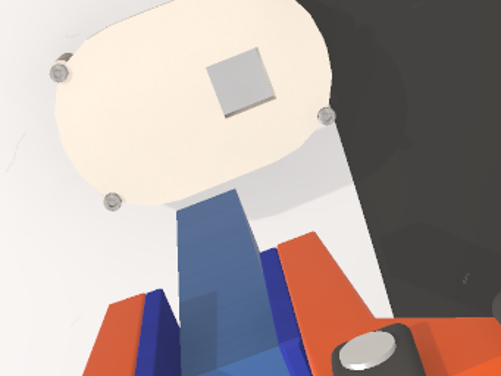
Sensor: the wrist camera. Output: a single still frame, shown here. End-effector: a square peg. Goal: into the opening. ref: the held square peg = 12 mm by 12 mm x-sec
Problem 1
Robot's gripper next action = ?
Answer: Tilt the square peg's back end 3 degrees right, pivoting on its leading end. Shift the square peg 9 mm right and 24 mm up in the image. Then slide it straight in.
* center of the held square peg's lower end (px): (217, 227)
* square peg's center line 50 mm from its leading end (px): (238, 334)
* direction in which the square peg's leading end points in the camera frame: [-0.04, -0.13, 0.99]
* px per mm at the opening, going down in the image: 4.4
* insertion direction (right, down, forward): [-0.09, -0.13, 0.99]

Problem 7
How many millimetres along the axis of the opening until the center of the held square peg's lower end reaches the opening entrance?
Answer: Can't tell exactly when looking along the axis: about 19 to 39 mm. A side view would settle it.
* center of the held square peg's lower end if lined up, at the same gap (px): (263, 100)
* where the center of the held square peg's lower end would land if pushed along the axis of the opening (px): (202, 190)
